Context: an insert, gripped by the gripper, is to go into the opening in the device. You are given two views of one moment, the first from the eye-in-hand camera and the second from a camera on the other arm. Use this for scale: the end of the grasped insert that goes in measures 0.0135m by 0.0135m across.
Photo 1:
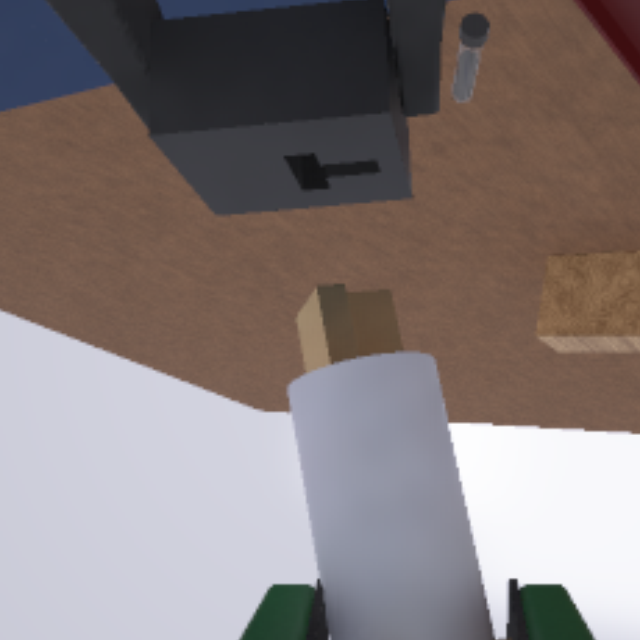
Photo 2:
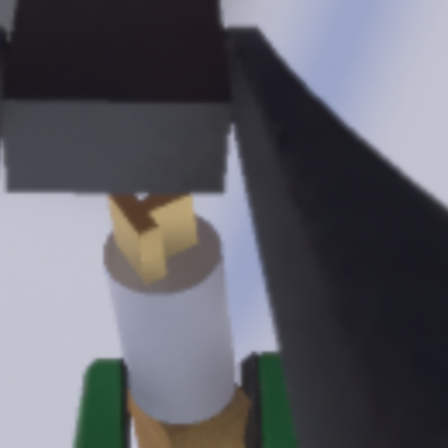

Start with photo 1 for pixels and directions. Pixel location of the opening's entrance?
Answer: (335, 170)
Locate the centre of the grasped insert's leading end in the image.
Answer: (346, 297)
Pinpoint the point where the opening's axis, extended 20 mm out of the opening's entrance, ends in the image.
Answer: (340, 288)
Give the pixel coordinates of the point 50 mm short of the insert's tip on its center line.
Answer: (409, 623)
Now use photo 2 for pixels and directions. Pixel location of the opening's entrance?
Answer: (155, 126)
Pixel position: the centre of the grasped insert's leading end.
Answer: (154, 201)
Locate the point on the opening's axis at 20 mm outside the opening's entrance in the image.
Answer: (151, 209)
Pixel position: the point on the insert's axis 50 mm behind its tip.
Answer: (180, 368)
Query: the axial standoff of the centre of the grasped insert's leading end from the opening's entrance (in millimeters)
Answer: 21 mm
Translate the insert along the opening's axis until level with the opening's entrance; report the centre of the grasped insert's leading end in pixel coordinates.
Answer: (157, 115)
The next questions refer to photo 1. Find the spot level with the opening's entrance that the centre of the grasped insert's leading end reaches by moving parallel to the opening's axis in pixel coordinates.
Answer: (342, 177)
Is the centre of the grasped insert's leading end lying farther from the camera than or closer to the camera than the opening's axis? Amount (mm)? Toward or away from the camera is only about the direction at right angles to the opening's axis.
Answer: farther, 3 mm
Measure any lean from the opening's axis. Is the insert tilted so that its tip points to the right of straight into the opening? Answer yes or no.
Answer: no
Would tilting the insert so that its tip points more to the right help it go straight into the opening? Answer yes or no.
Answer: yes
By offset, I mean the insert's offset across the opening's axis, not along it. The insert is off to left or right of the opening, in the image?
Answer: Right
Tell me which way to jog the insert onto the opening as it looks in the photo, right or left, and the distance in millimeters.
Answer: Left, 1 millimeter
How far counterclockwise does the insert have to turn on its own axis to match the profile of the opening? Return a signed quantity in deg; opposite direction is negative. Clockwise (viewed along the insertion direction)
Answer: 26
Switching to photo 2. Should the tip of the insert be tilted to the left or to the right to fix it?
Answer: The tip should be tilted to the right.
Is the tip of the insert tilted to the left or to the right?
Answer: The tip is tilted to the left.
